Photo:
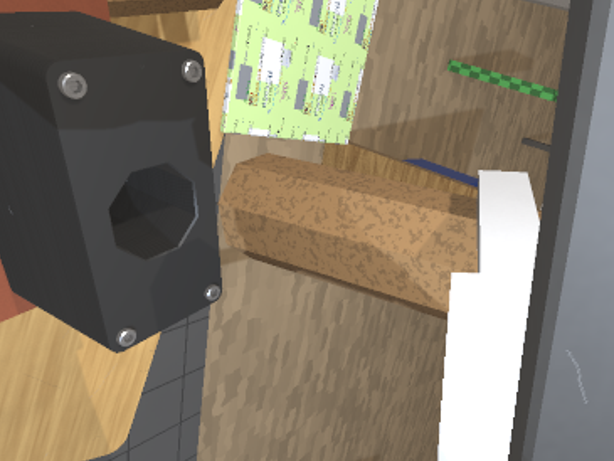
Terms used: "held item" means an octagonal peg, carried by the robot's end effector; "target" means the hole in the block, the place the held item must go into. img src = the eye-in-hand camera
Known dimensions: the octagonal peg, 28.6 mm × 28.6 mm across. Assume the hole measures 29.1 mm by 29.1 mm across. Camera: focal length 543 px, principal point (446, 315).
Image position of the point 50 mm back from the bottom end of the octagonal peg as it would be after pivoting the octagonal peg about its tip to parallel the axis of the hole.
(406, 270)
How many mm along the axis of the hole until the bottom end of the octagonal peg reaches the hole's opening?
35.5 mm
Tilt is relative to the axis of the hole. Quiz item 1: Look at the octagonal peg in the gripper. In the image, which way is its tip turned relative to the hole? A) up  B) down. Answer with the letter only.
B
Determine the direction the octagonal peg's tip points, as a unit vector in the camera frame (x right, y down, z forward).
[-0.89, -0.28, 0.37]
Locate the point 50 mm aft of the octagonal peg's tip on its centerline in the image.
(408, 246)
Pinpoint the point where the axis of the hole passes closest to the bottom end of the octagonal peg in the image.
(243, 253)
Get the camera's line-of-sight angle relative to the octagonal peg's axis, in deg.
47.2 deg
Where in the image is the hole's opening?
(157, 213)
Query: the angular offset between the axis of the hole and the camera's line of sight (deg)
43.4 deg
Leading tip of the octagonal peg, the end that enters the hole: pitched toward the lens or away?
Away
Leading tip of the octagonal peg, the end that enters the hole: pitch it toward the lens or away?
Toward the lens
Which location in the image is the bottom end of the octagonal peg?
(260, 207)
